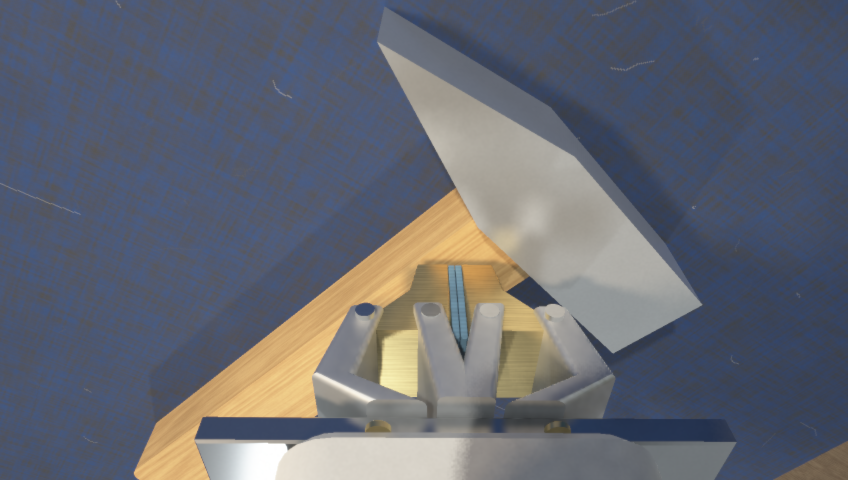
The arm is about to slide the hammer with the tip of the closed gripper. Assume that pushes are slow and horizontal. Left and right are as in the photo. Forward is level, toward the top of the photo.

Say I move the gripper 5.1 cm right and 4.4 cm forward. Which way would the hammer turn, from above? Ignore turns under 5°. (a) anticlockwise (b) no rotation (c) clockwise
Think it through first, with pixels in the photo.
The push goes from (452, 298) to (679, 156).
In the photo, it goes mostly right.
The center of mass is at (526, 226). Projected to the push's height, it's at (532, 248).
The push's line passes through the center of mass.
Pushing right, through the center of mass, slides it with almost no turn.
Answer: b
